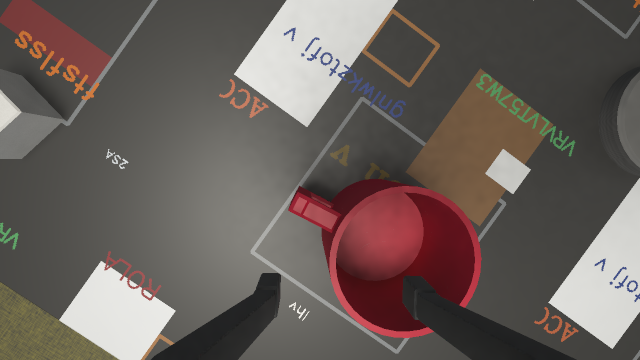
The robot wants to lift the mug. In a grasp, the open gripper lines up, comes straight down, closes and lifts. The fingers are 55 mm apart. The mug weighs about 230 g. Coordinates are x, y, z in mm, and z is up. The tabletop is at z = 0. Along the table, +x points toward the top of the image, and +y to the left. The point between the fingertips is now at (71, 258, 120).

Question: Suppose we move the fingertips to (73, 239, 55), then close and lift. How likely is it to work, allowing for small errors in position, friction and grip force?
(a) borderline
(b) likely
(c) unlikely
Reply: b
